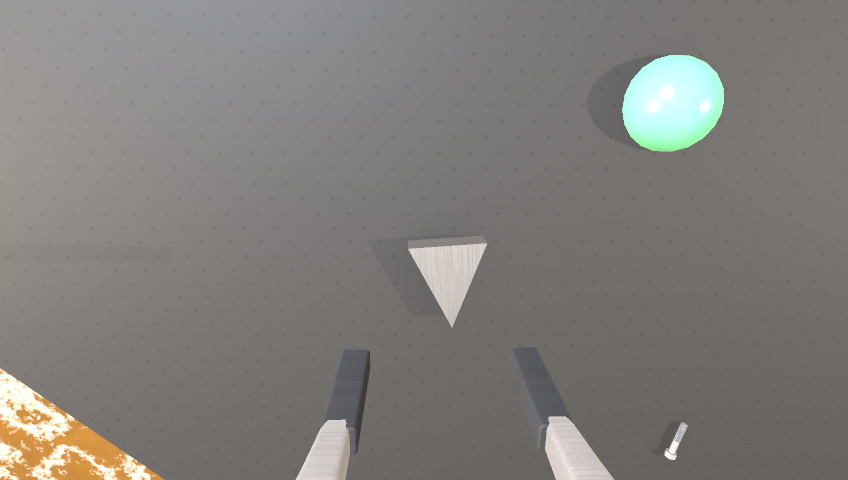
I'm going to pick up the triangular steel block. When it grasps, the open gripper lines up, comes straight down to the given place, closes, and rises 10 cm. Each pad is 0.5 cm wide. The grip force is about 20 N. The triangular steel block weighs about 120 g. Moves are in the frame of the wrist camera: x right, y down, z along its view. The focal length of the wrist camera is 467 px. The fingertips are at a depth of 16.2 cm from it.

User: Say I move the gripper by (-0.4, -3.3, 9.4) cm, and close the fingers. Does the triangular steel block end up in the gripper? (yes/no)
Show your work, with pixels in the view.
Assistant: Open fingertips: (381, 254) and (469, 253)
Their height above the table: 0.7 cm
Way in: a finger hits the triangular steel block at (472, 265).
Answer: no

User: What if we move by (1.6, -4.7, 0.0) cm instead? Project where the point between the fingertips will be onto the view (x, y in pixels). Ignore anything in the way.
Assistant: (485, 222)

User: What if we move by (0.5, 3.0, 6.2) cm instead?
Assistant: (446, 387)
